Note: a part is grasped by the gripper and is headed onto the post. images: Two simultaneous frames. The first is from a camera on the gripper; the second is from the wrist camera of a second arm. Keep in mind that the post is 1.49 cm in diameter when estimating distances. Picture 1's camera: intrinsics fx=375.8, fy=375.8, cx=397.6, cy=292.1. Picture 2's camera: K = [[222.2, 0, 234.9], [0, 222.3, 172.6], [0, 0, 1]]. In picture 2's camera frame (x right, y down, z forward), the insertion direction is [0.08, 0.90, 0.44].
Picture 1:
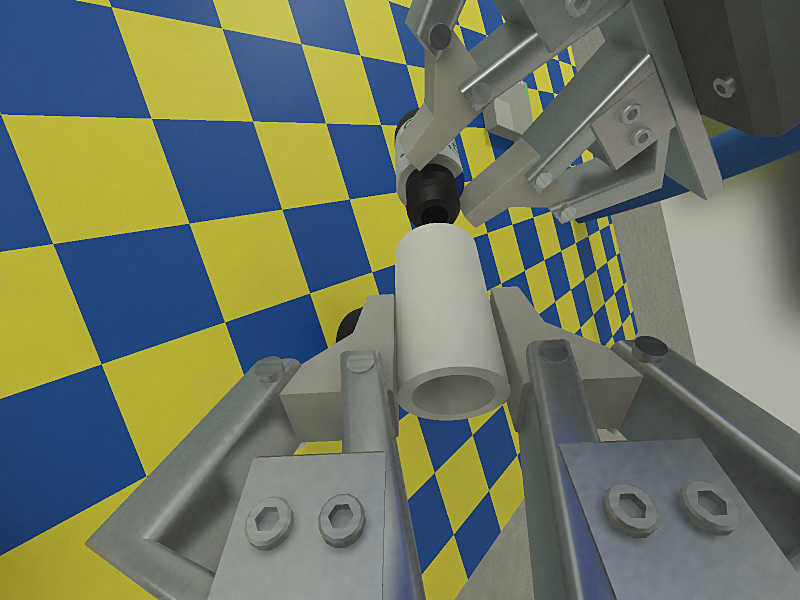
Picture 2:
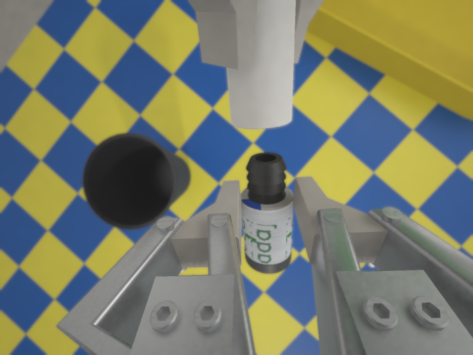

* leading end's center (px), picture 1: (435, 255)
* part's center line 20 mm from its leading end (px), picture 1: (443, 316)
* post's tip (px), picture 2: (265, 157)
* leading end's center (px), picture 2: (260, 121)
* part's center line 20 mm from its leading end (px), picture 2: (259, 55)

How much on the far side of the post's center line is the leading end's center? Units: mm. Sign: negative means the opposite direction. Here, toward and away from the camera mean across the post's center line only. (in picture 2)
2.0

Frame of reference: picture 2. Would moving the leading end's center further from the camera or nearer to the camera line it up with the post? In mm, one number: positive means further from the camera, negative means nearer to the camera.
-2.0
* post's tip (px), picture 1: (434, 217)
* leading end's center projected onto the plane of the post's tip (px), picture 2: (261, 156)
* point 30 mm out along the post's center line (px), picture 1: (445, 300)

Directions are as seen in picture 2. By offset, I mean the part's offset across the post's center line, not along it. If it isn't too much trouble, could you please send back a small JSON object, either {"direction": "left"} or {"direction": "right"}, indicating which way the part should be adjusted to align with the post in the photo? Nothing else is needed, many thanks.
{"direction": "right"}

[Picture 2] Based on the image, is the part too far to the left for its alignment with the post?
Yes
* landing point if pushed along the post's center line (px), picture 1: (431, 224)
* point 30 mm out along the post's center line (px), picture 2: (263, 65)
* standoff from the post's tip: 12.8 mm

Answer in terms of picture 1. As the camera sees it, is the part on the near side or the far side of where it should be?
the far side

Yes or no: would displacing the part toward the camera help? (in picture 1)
Yes
